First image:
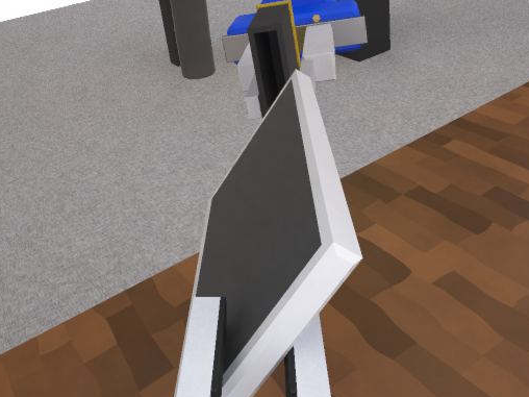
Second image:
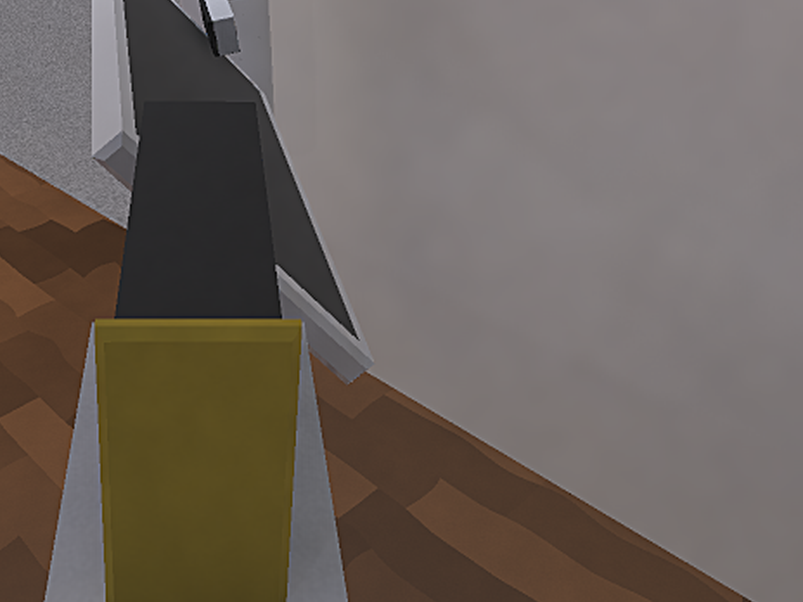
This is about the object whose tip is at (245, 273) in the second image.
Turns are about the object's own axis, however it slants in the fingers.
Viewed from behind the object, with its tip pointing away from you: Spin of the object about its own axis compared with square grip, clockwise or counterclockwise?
clockwise

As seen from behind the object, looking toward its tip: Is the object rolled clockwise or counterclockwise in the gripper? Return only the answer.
clockwise

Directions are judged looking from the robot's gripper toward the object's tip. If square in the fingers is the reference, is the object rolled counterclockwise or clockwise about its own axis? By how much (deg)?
31° clockwise
